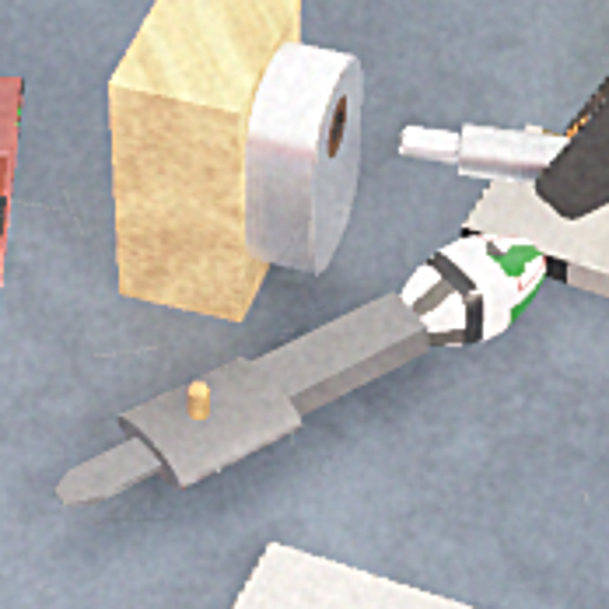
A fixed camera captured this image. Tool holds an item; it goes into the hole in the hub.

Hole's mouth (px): [337, 126]
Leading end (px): [401, 141]
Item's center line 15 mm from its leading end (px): [483, 152]
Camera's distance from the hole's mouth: 54.0 cm
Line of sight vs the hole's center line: 77.3°
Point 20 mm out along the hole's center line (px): [443, 150]
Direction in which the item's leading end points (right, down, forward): [-0.99, -0.14, 0.04]
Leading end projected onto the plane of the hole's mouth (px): [339, 127]
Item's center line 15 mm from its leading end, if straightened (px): [481, 158]

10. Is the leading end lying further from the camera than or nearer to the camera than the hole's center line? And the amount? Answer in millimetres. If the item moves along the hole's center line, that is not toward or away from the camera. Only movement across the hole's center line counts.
Hard to tell from this view: probably between 8.0 mm nearer and 4.0 mm further. I'd look again from closer, or from another side.

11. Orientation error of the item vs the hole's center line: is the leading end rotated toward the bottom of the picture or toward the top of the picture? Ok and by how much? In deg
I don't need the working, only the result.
4.8° down

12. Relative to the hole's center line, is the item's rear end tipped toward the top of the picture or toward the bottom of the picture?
Up
